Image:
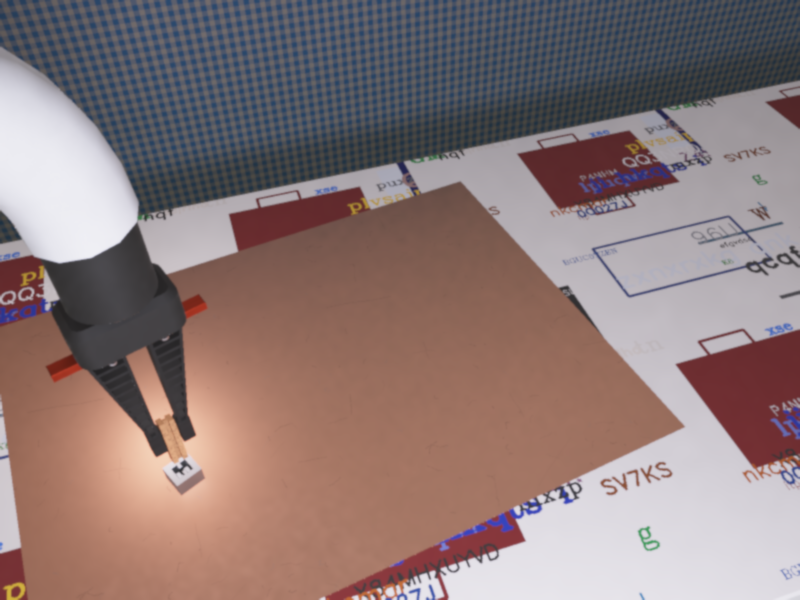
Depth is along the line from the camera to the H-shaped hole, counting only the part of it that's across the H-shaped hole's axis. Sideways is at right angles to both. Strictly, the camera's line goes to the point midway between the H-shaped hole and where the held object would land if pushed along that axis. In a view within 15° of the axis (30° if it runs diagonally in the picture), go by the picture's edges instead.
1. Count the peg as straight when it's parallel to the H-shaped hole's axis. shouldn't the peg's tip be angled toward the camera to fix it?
no
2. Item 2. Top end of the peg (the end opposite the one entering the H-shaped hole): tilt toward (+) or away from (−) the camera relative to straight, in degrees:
-23°
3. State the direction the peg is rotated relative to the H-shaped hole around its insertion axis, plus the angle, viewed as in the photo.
clockwise, 8°
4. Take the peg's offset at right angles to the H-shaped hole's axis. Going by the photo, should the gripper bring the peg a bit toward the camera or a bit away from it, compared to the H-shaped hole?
A bit toward the camera, 5 mm.
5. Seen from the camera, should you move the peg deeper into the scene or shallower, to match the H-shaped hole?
Shallower
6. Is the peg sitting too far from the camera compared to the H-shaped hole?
Yes
